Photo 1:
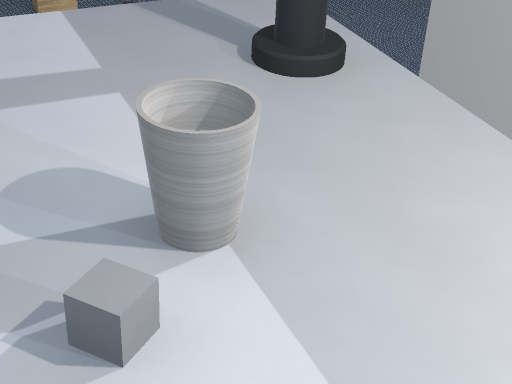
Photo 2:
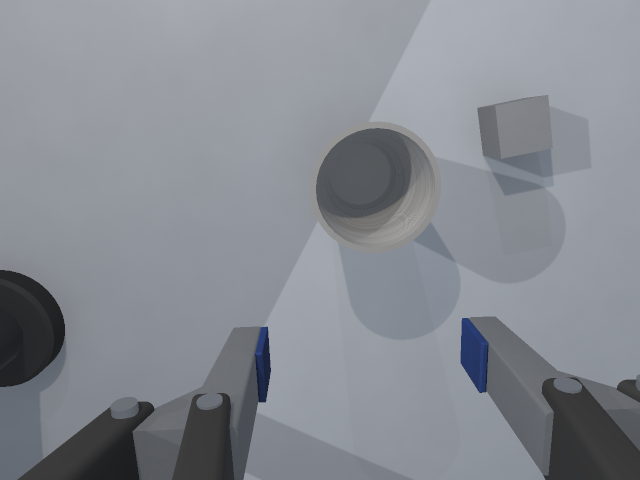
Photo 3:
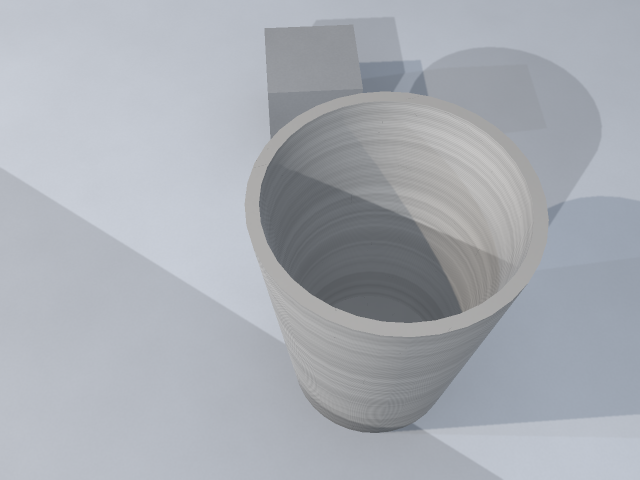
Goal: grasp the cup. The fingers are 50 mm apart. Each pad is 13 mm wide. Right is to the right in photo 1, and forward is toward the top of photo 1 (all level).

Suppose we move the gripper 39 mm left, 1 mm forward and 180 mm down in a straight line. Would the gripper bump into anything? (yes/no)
no
